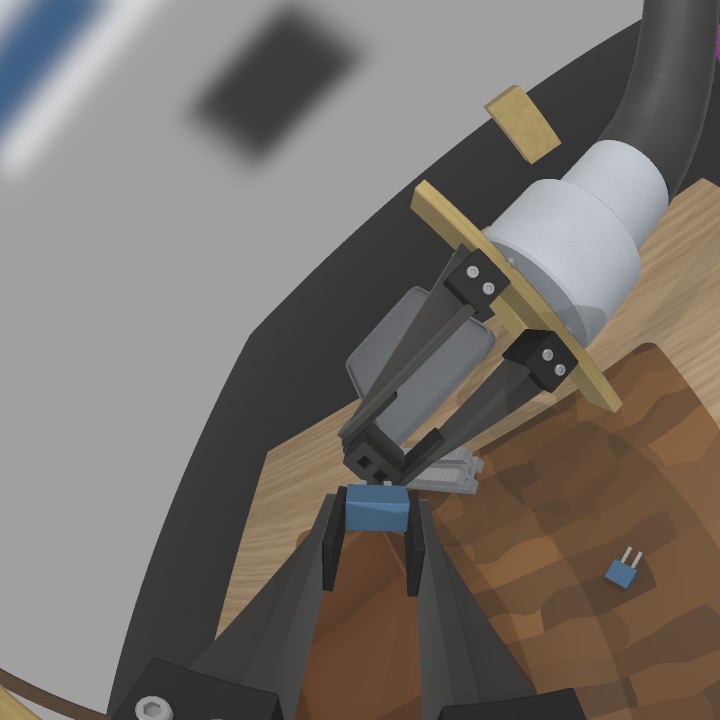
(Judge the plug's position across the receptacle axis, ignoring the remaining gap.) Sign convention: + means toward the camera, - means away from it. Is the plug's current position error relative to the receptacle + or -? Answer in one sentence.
The error is +.
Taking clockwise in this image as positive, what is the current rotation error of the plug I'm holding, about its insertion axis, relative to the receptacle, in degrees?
-41.5°
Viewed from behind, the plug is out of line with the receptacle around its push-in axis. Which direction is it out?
Counterclockwise
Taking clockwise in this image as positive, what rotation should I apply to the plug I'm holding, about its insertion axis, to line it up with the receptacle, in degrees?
+41.5°
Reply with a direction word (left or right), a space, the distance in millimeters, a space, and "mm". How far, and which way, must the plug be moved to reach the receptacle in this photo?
left 1.2 mm
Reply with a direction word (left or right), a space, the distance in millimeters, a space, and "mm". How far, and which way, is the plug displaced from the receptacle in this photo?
right 1.2 mm
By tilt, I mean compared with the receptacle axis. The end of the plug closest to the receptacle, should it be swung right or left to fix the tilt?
It should be swung right.
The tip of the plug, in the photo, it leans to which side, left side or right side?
left
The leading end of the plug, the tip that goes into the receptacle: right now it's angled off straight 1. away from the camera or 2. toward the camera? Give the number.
1
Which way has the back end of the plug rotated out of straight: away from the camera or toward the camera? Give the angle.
Toward the camera, 2.7°
